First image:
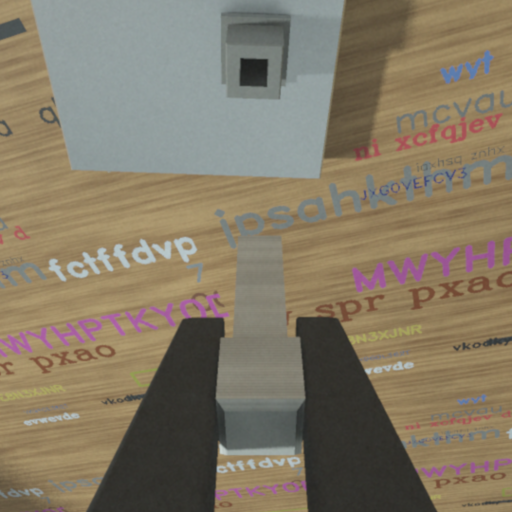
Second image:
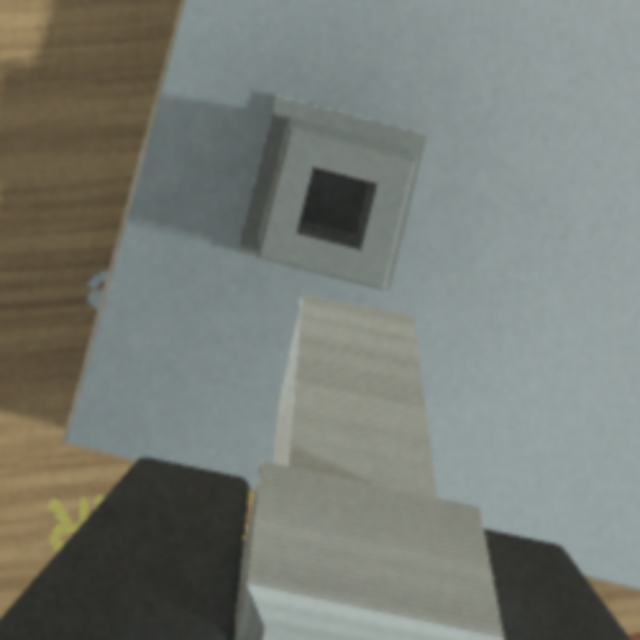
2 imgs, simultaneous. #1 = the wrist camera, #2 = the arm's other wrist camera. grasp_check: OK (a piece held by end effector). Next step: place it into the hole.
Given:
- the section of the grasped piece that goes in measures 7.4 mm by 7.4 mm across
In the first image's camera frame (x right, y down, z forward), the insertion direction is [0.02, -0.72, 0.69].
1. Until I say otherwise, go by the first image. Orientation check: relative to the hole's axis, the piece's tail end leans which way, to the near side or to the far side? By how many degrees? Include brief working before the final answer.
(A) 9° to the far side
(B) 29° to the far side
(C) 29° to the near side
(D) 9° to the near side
If it were straight, the piece would be seen about 42° from end-on
It's seen about 33° from end-on
Its tail end leans 42 - 33 = 9° to the near side, so its leading end points to the far side
So: D
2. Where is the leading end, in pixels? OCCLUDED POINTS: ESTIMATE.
(259, 252)
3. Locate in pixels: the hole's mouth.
(253, 72)
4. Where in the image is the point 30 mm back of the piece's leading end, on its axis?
(260, 375)
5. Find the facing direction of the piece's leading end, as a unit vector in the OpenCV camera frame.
[0.01, -0.61, 0.79]
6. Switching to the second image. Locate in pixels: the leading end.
(346, 357)
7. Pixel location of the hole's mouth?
(337, 208)
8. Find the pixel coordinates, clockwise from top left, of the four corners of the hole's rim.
(312, 166), (377, 183), (361, 250), (295, 233)
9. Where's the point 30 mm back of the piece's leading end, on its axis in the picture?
(347, 615)
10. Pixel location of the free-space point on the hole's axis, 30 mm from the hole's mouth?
(349, 255)
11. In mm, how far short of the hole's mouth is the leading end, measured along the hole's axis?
71.2 mm
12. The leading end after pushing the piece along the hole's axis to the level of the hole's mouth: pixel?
(317, 202)
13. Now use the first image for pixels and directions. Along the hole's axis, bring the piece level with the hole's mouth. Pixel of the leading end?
(262, 73)
